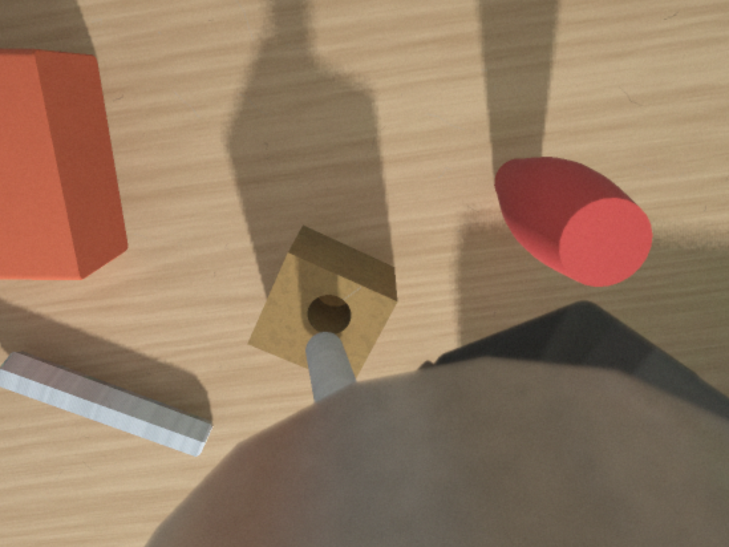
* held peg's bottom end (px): (324, 350)
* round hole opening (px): (329, 315)
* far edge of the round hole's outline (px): (325, 334)
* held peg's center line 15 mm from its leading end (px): (330, 371)
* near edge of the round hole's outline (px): (333, 295)
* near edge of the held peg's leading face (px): (327, 332)
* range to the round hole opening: 14.4 cm
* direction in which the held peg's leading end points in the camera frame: [-0.21, -0.22, 0.95]
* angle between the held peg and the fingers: 10°
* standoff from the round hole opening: 3 mm
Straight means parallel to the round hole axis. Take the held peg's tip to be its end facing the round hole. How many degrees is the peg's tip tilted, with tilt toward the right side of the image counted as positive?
-9°
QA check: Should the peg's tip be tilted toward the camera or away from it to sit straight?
The tip should be tilted 10° toward the camera.
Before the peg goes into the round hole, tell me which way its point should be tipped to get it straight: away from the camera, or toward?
Toward
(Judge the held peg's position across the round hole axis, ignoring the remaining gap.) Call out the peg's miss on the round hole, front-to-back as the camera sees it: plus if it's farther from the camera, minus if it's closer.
+9 mm
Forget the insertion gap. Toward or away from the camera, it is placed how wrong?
Too far away from the camera
